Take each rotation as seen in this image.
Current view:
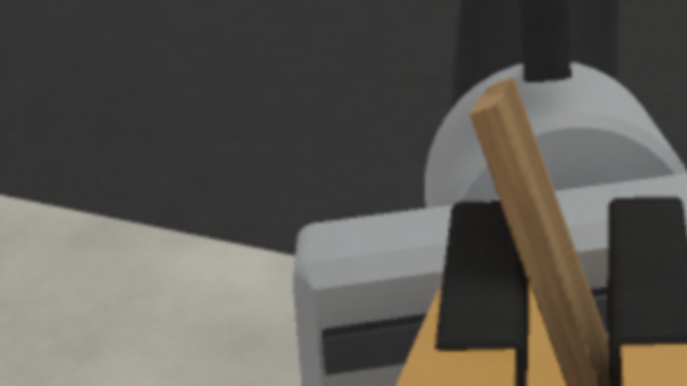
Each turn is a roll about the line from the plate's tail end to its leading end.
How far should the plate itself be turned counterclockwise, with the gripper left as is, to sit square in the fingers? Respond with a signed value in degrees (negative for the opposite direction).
-20
